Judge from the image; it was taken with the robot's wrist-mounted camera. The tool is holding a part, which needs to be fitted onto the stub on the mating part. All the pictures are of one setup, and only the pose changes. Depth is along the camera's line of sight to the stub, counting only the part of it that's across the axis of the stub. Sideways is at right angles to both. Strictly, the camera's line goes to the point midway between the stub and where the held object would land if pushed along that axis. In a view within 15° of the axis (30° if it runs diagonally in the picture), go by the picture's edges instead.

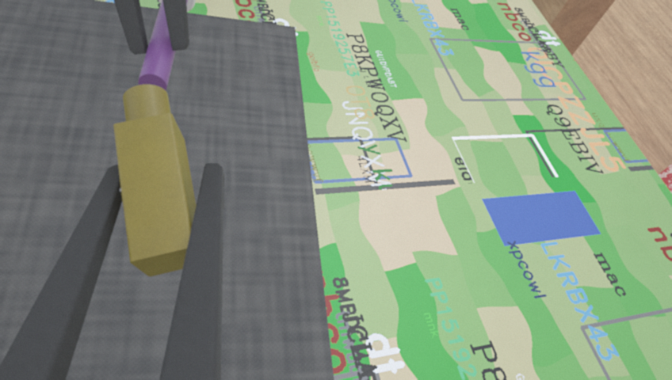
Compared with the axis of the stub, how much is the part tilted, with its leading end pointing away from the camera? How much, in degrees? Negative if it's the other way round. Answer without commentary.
-8

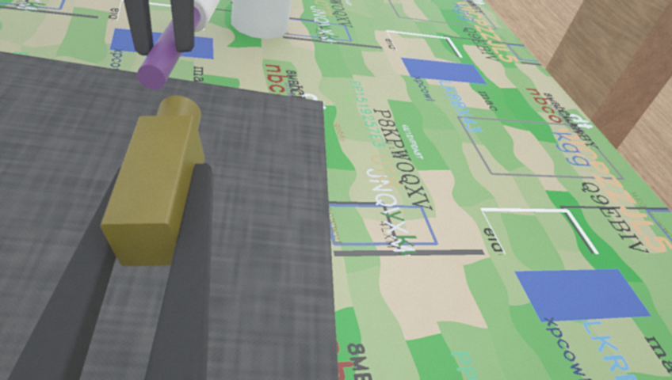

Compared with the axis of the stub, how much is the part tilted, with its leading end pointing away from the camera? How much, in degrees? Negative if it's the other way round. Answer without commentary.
-3

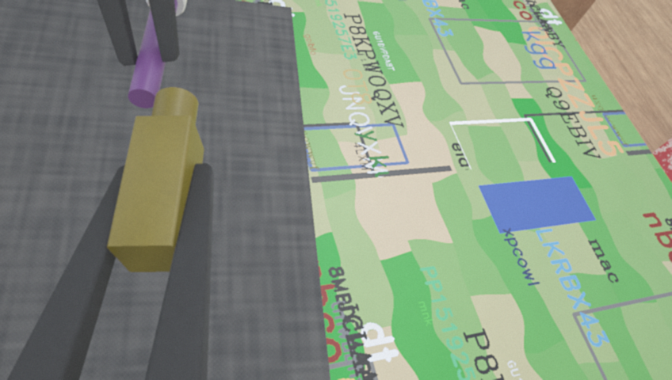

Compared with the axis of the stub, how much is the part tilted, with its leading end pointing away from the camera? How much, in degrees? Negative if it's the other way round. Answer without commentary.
-3

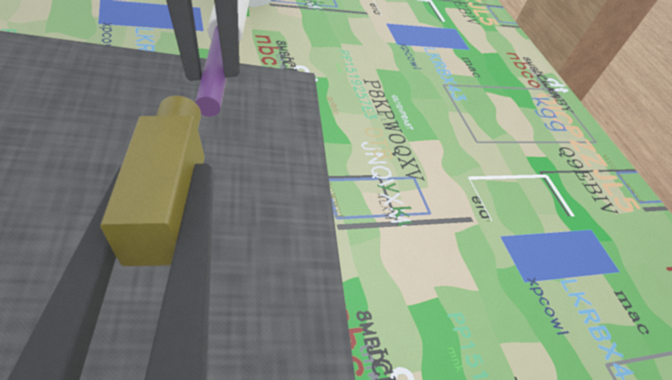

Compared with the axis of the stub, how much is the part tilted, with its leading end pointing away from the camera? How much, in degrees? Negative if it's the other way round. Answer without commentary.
0

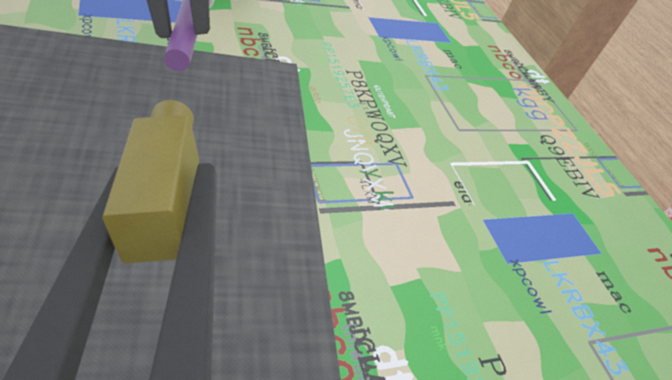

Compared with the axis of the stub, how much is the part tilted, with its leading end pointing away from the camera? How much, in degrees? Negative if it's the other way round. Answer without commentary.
5

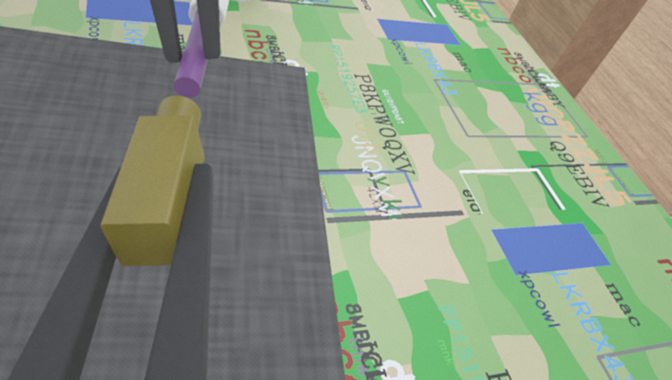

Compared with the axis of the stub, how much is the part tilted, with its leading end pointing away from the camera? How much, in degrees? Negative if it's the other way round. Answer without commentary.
0

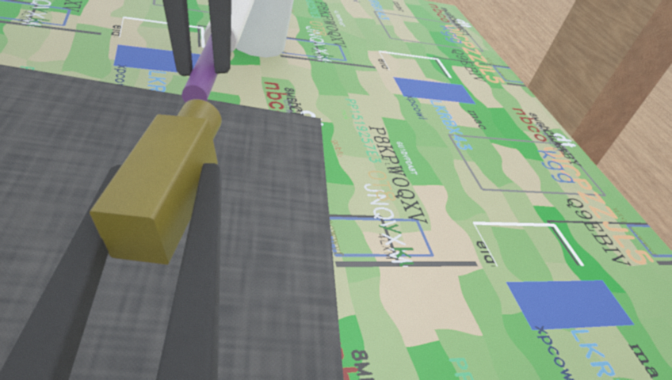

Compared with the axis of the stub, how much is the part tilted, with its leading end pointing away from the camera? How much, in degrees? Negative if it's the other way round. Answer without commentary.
-7
